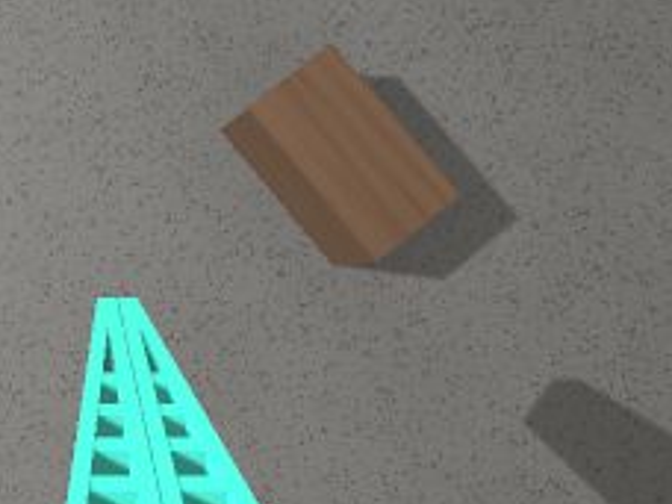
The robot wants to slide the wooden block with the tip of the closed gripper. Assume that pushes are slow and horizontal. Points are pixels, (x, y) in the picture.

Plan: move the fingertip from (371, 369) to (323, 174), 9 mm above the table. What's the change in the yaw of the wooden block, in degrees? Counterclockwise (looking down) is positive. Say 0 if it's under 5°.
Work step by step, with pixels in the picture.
In the picture, it goes mostly up.
The center of mass is at (331, 159). Projected to the push's height, it's at (320, 164).
The push's line passes through the center of mass.
Pushing up, through the center of mass, slides it with almost no turn.
Answer: 0
